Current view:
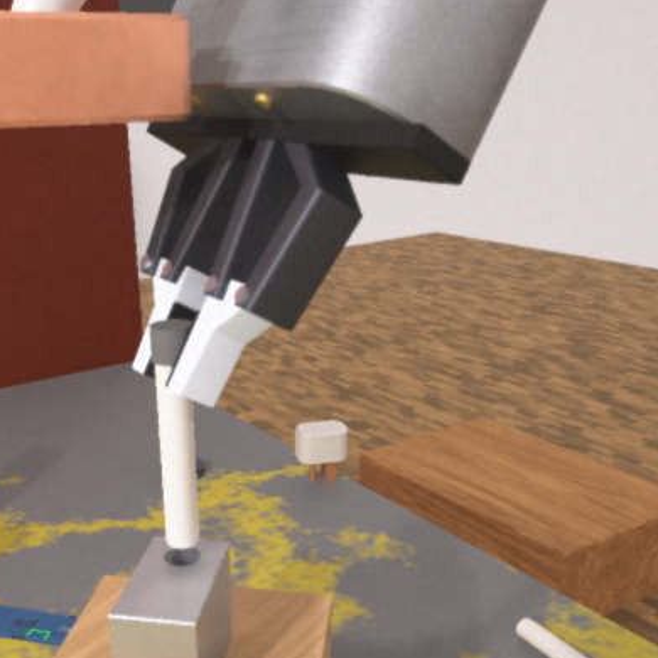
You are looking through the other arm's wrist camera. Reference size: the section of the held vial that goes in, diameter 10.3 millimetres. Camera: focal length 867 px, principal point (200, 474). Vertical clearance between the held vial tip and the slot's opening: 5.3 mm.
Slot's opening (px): (182, 556)
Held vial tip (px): (183, 541)
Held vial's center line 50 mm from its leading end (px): (174, 391)
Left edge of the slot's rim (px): (163, 557)
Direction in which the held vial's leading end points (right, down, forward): [0.04, 0.91, 0.41]
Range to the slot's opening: 27.7 cm
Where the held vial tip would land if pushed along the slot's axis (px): (183, 556)
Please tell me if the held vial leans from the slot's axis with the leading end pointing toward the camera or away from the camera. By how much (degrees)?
0 degrees
